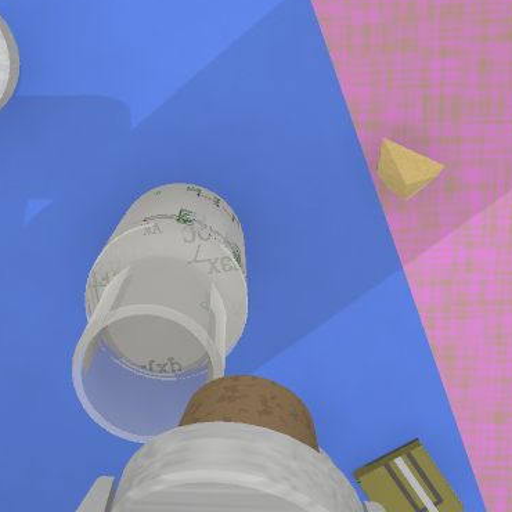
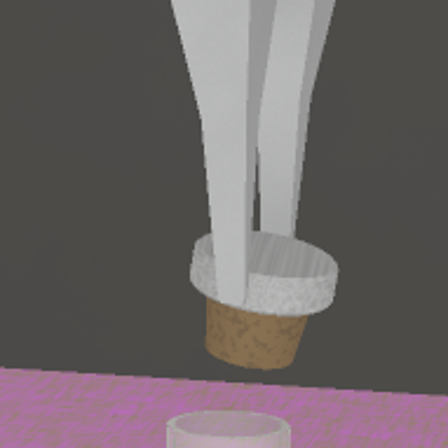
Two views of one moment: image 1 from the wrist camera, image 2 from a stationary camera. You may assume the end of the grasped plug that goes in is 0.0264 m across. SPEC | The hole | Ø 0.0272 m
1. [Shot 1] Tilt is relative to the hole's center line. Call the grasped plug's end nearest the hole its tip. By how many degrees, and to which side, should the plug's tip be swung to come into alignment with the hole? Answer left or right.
5 degrees, left
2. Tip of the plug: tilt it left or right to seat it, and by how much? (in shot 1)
Left by 5°
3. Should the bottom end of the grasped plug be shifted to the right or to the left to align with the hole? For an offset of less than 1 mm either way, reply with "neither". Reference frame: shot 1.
left
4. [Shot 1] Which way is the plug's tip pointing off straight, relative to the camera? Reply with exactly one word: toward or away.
toward
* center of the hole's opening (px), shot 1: (147, 376)
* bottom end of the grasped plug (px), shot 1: (248, 426)
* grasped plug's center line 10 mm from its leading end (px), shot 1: (243, 473)
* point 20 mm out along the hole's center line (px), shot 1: (131, 438)
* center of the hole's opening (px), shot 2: (228, 424)
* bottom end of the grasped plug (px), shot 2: (249, 352)
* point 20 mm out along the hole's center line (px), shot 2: (229, 346)
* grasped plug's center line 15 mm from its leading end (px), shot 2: (259, 298)
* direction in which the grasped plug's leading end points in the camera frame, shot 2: [-0.14, 0.93, 0.33]
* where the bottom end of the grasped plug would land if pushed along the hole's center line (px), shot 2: (248, 407)
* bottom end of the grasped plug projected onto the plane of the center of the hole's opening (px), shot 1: (246, 382)
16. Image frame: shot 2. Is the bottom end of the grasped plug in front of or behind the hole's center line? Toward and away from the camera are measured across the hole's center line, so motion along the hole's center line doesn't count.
behind
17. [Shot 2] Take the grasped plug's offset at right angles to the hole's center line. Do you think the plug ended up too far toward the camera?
No
